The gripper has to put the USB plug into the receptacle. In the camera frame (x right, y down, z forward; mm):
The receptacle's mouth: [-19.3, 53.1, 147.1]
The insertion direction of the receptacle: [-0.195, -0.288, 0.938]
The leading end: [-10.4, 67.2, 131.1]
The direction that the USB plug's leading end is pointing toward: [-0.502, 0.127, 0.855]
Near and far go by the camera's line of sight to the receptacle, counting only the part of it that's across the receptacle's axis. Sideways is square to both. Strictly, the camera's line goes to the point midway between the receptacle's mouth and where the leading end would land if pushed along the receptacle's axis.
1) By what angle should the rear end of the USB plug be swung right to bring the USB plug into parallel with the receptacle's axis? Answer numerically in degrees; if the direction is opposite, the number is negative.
-22
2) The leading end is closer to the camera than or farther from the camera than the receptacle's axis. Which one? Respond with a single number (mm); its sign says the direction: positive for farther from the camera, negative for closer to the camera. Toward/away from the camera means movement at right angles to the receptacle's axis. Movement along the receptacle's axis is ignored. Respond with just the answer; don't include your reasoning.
+9.2
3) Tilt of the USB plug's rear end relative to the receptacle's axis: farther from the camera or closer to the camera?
Closer
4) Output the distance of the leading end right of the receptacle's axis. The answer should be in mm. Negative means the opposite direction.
+4.2
